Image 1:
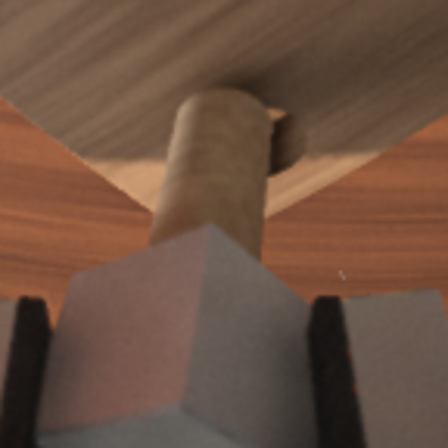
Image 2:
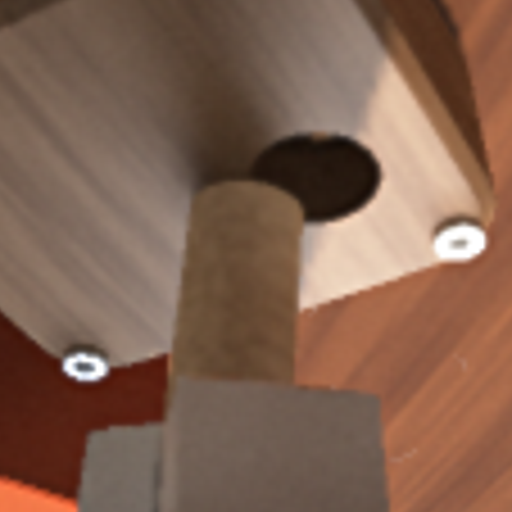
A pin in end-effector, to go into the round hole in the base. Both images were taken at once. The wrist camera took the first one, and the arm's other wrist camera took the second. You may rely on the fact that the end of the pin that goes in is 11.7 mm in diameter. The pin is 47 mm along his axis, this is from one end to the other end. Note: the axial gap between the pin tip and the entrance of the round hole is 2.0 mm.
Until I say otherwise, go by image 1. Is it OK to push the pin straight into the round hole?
Not yet. Tilt the pin's rear end 8° right and 4° away from the camera, pivoting on its tip. Shift the pin 3.7 mm right and 6.7 mm away from the camera. Then push it straight in.
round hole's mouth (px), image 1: (255, 145)
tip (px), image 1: (224, 123)
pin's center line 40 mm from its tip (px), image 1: (178, 401)
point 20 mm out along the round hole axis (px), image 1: (268, 266)
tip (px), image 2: (246, 214)
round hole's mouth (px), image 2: (315, 180)
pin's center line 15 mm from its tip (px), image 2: (234, 342)
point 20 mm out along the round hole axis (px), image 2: (323, 338)
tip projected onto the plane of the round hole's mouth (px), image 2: (246, 200)
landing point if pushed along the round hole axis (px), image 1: (223, 112)
